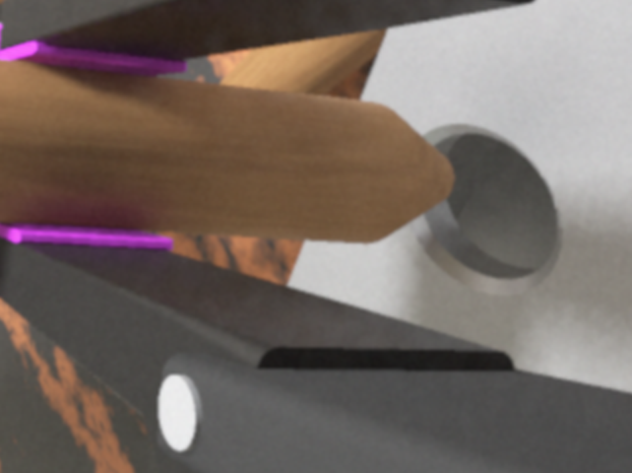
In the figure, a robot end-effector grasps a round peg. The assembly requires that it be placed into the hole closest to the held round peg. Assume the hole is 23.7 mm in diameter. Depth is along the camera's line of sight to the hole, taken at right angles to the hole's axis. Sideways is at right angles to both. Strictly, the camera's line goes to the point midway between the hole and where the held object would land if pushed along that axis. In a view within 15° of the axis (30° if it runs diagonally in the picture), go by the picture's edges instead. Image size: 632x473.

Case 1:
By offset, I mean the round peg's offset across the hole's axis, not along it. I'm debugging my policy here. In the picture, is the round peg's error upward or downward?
Upward
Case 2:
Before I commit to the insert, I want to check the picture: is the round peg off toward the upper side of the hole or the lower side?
It's off toward the upper side in the picture.
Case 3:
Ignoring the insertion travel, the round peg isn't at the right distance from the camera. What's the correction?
Move it farther from the camera.
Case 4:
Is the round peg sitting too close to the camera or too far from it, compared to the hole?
Too close
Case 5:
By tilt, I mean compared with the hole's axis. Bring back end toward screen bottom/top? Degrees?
Toward screen bottom, 19°
